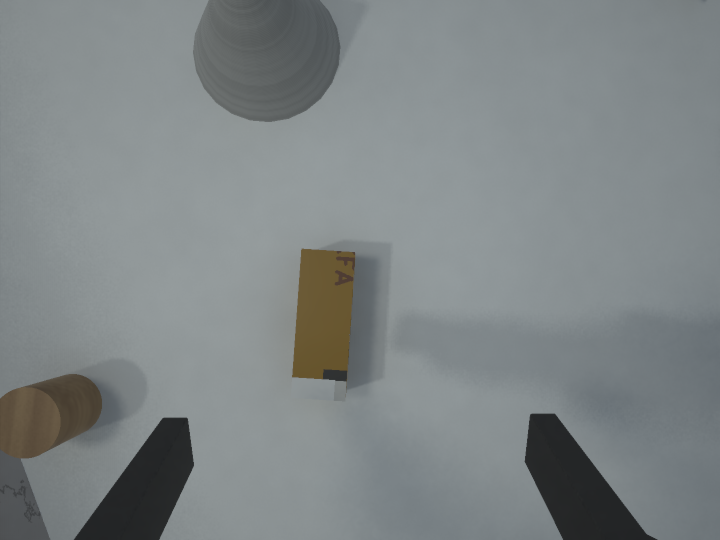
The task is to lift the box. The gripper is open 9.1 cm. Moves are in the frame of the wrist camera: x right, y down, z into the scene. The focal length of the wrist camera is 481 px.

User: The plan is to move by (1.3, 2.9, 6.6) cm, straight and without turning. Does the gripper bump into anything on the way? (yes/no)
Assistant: no

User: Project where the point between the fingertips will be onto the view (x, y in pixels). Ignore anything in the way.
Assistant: (390, 454)

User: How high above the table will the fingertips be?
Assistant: 2.5 cm
